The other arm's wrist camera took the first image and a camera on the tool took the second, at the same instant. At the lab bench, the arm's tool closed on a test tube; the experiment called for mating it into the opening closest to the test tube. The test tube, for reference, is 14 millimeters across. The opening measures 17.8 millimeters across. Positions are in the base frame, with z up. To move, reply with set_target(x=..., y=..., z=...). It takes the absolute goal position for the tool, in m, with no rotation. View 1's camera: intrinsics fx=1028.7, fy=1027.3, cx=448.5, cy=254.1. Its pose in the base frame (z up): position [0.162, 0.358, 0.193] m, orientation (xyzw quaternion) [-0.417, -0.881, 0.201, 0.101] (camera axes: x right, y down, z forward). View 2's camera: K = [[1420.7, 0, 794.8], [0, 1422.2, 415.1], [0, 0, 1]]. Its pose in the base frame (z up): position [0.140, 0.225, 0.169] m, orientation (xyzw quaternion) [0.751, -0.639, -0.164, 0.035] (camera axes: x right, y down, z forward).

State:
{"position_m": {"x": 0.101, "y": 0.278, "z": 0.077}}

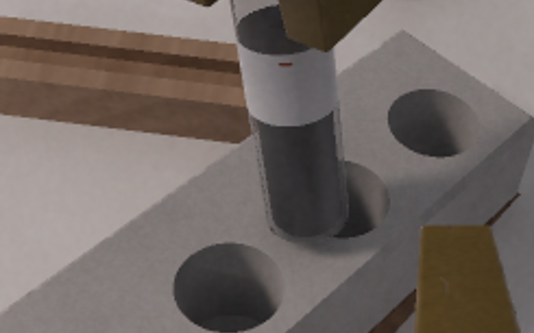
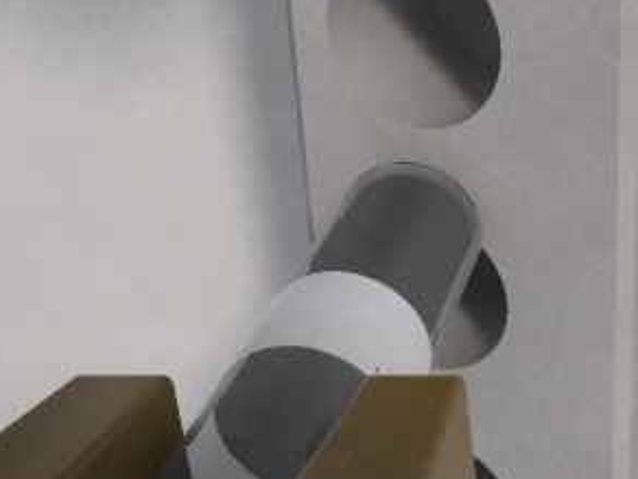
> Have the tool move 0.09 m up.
set_target(x=0.101, y=0.278, z=0.167)
